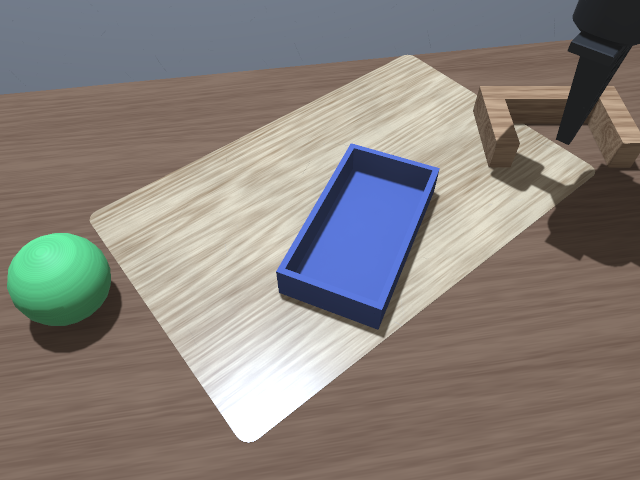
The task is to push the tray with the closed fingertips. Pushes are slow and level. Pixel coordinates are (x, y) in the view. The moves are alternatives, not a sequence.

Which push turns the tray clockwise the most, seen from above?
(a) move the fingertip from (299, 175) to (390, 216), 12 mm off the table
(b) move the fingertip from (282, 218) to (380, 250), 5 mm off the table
(a)

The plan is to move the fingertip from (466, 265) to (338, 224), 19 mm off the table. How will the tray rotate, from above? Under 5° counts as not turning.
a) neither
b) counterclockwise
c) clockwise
c

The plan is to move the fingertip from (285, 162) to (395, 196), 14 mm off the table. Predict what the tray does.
It slides, and turns clockwise by about 35° (seen from above).
